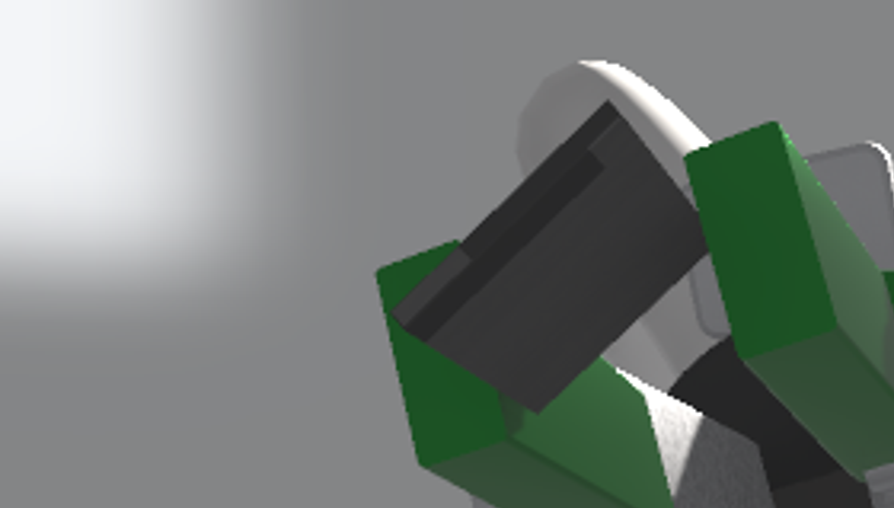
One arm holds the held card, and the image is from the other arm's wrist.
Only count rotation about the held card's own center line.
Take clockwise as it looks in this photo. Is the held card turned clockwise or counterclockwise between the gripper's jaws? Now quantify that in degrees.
Counterclockwise, 26 degrees

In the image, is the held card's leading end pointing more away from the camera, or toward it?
Toward

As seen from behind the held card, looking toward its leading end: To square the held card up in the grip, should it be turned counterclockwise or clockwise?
Counterclockwise
